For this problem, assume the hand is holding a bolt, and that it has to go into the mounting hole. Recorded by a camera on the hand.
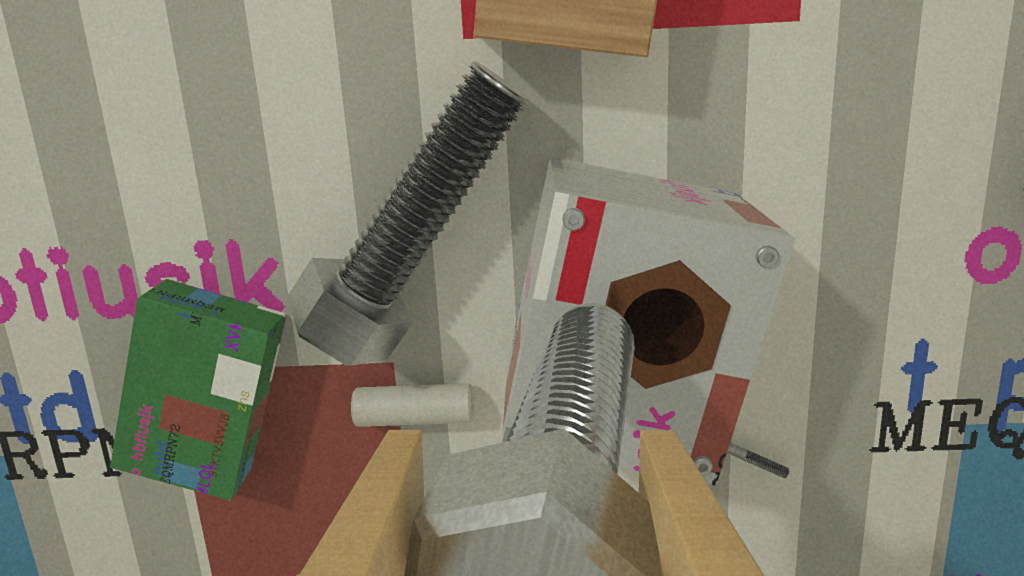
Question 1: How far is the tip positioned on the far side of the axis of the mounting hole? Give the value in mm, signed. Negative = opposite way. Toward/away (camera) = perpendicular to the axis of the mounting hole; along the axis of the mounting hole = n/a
-6
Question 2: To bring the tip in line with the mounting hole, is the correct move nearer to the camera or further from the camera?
further
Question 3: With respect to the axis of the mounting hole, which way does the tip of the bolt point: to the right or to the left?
right
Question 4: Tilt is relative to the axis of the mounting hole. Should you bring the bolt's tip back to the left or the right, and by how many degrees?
The left, 9.8°
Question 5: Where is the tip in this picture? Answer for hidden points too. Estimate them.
(592, 340)
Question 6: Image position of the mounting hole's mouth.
(662, 327)
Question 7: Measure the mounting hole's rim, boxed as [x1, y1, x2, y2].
[621, 288, 704, 365]
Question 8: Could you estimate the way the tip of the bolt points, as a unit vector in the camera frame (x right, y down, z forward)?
[0.20, -0.32, 0.93]
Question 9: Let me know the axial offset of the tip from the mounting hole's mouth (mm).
9 mm
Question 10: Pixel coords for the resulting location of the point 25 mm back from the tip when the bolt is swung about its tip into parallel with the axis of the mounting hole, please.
(602, 386)
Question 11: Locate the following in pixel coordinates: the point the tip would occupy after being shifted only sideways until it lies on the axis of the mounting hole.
(669, 341)
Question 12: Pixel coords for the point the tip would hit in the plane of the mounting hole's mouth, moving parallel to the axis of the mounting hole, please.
(589, 326)
